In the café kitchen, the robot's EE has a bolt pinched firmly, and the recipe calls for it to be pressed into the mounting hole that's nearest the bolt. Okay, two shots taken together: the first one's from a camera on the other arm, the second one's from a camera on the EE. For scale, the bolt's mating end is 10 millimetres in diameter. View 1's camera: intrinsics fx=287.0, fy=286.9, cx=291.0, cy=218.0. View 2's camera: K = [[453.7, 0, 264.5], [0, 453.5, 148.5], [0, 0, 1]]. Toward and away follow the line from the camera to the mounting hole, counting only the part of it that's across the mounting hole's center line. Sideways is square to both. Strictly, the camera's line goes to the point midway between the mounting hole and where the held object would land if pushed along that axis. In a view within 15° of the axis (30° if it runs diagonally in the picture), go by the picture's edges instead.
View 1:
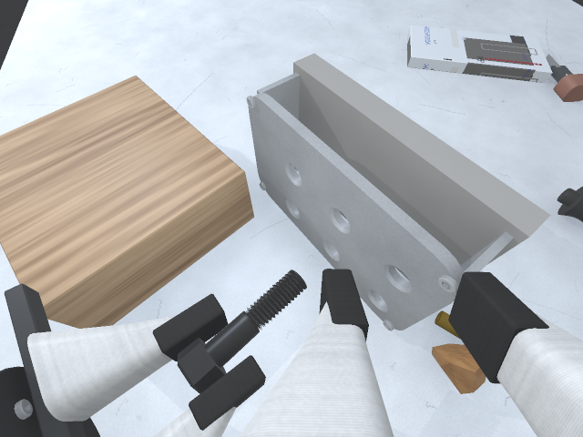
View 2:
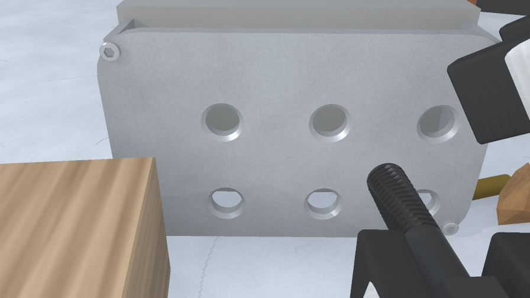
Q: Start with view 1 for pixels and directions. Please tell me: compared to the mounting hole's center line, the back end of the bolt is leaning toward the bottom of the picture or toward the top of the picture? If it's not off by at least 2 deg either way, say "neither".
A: Down
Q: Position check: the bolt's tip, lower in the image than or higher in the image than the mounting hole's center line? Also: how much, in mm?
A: Lower, 9.6 mm
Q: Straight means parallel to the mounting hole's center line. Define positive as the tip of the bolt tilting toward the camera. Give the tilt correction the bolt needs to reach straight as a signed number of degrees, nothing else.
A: 2
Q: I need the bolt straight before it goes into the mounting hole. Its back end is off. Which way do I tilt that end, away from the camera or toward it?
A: Away from the camera.
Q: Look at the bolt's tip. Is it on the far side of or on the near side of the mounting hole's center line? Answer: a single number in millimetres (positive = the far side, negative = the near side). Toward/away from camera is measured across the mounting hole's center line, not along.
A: -3.5
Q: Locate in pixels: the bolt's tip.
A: [298, 278]
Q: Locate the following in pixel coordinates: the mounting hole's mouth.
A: [339, 220]
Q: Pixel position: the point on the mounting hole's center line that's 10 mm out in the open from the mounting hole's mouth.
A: [322, 232]
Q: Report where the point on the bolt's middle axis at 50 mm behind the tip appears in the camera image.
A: [191, 375]
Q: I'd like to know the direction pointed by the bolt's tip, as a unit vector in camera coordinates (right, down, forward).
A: [0.73, -0.58, 0.36]
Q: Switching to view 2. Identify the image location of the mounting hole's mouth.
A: [330, 123]
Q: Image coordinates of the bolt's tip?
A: [385, 178]
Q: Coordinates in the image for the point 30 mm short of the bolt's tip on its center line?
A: [431, 262]
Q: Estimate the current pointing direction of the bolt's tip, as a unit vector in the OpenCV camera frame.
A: [-0.08, -0.50, 0.86]
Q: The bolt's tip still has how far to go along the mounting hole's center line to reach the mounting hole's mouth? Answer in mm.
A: 31.4 mm
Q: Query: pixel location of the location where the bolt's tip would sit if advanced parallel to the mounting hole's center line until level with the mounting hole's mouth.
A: [362, 122]
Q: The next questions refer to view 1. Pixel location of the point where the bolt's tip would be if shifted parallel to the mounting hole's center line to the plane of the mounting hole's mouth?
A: [355, 236]
